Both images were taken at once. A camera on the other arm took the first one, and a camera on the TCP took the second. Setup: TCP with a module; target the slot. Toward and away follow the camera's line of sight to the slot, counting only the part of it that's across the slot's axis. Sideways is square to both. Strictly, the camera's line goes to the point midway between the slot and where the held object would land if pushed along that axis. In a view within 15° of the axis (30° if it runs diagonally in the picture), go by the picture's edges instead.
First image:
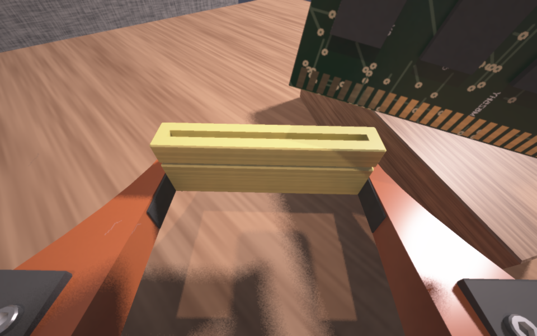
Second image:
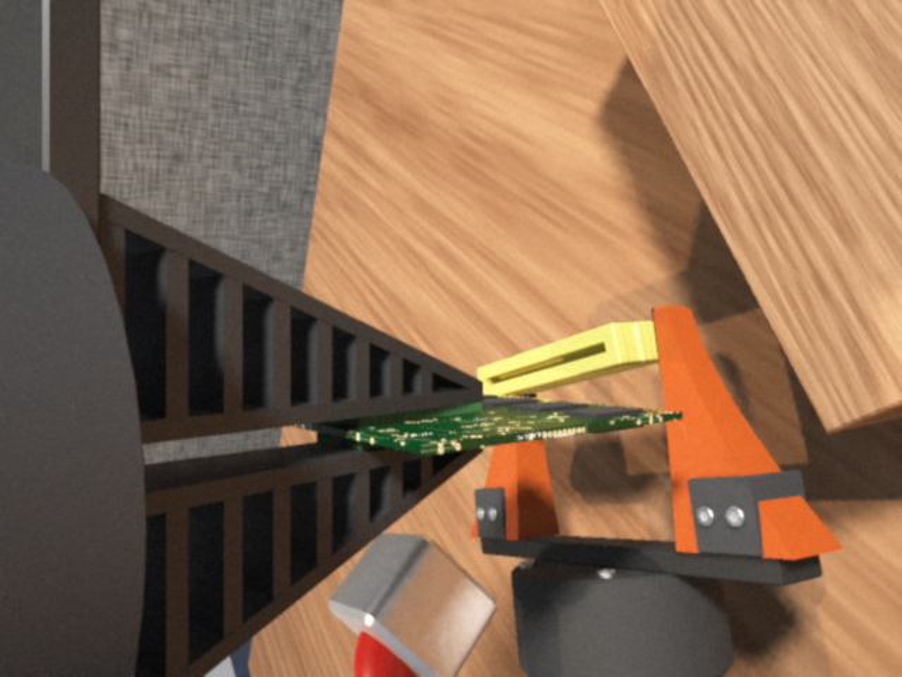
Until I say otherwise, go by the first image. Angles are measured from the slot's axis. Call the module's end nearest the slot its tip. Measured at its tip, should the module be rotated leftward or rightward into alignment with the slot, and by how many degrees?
Rightward, 8°

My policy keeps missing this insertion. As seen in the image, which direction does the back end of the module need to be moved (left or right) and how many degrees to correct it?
Left, 8 degrees

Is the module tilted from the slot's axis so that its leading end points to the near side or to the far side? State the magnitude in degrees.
5 deg to the near side

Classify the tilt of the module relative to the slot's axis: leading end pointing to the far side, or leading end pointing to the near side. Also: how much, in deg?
5 deg to the near side

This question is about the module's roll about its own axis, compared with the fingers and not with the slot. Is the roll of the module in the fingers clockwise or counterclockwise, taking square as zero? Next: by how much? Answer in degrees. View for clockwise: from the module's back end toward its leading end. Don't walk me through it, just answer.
0 deg

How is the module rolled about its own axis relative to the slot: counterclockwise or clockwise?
Clockwise

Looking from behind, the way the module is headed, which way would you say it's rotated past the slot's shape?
Clockwise.

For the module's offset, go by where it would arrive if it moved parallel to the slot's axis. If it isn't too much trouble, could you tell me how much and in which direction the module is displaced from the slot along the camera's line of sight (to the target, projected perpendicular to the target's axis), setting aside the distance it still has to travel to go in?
1.0 mm toward the camera

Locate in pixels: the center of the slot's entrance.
(268, 135)

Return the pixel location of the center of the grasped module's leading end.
(431, 126)

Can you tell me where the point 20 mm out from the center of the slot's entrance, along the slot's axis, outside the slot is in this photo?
(269, 64)

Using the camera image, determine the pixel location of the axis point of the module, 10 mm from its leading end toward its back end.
(482, 74)

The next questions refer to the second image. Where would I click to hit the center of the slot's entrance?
(537, 366)

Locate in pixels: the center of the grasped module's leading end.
(575, 404)

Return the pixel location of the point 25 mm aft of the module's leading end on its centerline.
(499, 412)

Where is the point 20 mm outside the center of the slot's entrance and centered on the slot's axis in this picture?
(480, 372)

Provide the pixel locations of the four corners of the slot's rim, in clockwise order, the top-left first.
(484, 378), (604, 341), (606, 352), (485, 386)

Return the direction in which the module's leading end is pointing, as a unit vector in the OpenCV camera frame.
[0.77, 0.00, 0.64]

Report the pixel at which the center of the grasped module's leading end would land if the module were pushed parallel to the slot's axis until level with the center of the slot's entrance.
(621, 398)

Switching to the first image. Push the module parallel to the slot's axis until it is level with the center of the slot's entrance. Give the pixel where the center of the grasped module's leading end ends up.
(393, 175)

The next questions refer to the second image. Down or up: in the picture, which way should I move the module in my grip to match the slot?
up

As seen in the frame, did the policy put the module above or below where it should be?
Below
